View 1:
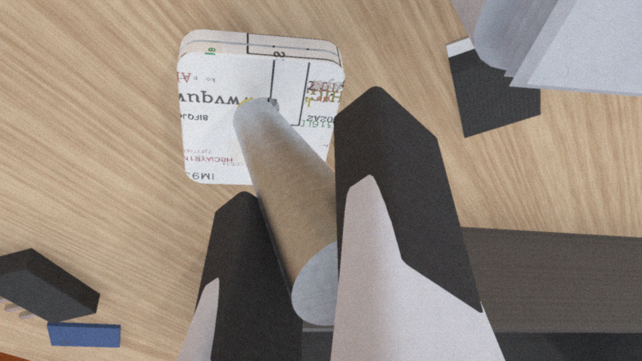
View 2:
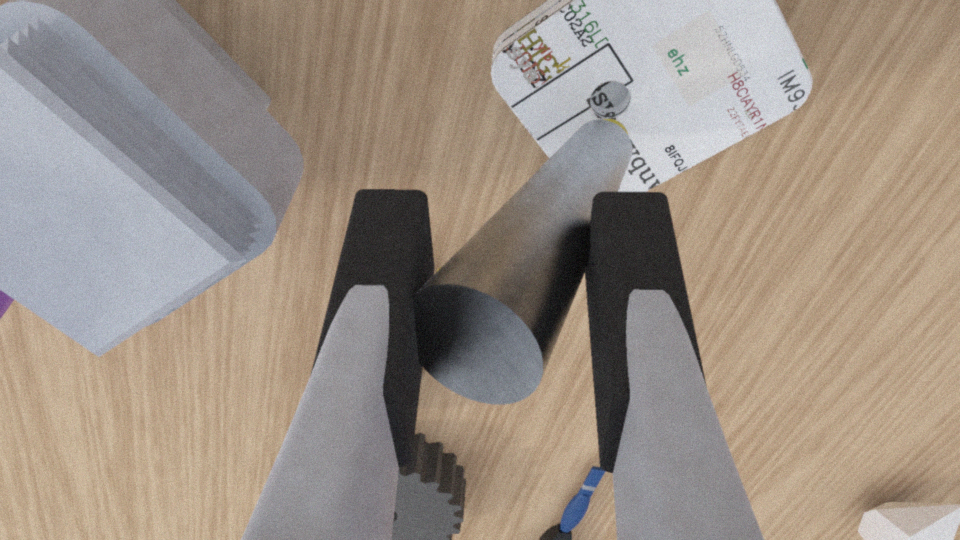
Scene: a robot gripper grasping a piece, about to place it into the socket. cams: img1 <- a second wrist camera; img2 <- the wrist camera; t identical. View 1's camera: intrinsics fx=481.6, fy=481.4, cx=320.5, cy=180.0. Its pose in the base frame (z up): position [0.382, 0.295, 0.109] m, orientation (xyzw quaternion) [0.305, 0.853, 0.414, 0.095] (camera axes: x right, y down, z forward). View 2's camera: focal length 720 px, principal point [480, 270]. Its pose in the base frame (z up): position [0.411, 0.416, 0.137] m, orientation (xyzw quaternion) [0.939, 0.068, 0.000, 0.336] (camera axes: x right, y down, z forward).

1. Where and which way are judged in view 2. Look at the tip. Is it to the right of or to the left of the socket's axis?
Left
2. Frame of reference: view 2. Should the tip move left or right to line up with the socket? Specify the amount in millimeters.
Right, 1.2 mm
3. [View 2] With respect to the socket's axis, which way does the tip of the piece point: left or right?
Right
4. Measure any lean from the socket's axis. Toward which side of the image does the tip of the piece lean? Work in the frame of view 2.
Right
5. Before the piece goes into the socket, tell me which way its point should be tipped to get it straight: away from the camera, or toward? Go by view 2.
Toward
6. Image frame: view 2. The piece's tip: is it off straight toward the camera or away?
Away, by 8°.
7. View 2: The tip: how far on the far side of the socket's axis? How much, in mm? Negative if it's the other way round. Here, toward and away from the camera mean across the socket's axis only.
4.8
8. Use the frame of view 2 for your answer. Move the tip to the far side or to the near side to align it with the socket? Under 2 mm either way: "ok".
Near side
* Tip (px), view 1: [249, 110]
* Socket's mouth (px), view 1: [265, 109]
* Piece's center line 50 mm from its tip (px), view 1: [323, 235]
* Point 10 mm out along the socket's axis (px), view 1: [265, 136]
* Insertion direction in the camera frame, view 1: [-0.09, -0.76, 0.64]
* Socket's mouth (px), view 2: [610, 100]
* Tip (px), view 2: [610, 135]
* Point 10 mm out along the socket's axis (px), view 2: [615, 126]
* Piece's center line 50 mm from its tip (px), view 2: [506, 293]
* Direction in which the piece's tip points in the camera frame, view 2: [0.41, -0.56, 0.72]
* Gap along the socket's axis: 4.1 mm
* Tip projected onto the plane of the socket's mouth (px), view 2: [608, 125]
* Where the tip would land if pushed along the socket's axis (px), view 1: [249, 99]
